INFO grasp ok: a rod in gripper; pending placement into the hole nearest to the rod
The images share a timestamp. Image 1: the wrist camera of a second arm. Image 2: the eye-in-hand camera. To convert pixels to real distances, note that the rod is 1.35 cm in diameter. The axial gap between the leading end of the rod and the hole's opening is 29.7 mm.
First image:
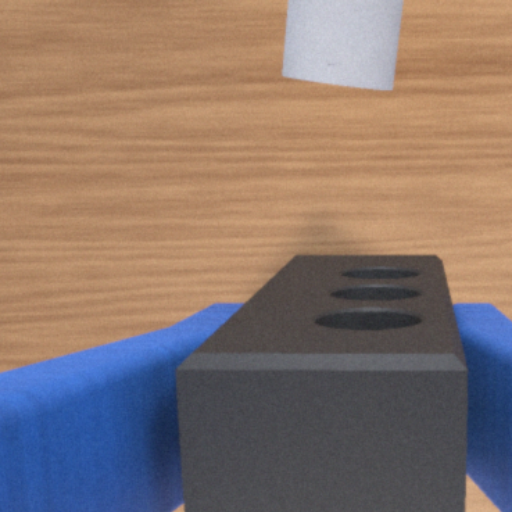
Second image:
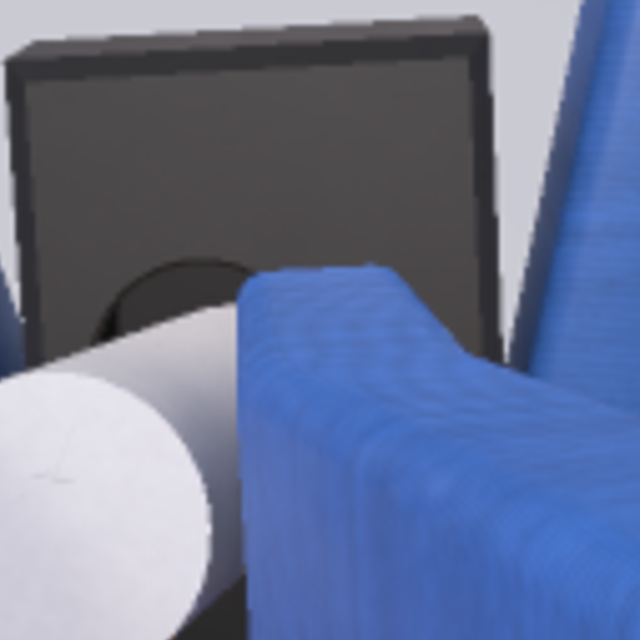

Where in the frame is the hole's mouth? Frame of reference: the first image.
(368, 318)

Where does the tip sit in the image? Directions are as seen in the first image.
(337, 82)

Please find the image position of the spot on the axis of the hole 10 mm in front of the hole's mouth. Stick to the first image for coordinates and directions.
(367, 242)

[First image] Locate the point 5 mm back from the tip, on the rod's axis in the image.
(342, 40)

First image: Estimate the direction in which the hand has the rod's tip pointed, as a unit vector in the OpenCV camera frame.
[-0.13, 0.94, 0.31]

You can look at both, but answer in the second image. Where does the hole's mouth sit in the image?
(202, 372)

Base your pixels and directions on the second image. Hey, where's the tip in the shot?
(234, 424)

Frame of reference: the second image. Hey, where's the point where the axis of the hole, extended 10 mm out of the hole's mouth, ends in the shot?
(194, 398)

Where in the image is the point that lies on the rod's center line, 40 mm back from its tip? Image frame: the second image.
(78, 516)

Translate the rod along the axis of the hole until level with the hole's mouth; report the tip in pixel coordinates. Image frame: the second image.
(251, 343)

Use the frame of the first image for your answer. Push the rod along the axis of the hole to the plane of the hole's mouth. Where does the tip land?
(341, 320)

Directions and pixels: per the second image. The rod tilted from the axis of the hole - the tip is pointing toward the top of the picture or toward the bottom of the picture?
down

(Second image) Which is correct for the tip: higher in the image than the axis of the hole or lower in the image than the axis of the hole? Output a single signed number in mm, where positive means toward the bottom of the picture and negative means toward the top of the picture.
-2

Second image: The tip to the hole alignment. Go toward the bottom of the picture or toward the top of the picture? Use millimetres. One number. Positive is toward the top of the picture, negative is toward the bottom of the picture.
-2

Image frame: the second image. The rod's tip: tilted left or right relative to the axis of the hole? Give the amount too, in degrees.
right, 8 degrees

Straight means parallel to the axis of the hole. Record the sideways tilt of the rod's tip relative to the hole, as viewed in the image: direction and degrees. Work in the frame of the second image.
Right, 8°

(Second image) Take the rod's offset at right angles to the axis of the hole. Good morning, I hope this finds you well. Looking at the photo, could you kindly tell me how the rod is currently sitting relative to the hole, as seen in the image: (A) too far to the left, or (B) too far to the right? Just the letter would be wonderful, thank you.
B

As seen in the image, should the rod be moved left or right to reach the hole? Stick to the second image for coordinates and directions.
Left

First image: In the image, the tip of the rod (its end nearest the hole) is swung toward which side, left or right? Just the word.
left

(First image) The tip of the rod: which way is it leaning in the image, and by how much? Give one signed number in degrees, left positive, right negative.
7°
